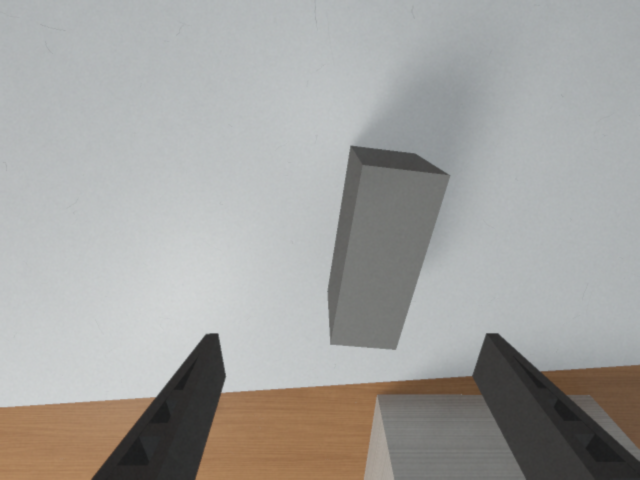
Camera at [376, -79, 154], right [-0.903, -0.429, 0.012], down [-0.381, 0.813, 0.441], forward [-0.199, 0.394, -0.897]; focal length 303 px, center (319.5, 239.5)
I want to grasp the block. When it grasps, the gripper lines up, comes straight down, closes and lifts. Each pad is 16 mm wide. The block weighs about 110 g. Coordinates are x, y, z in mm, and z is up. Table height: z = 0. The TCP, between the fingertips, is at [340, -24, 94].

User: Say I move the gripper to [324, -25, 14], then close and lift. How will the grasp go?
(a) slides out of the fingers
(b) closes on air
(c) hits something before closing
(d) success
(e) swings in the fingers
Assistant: d

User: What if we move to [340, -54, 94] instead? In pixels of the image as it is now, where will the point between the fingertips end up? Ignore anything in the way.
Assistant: [411, 271]

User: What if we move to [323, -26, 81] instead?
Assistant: [396, 335]
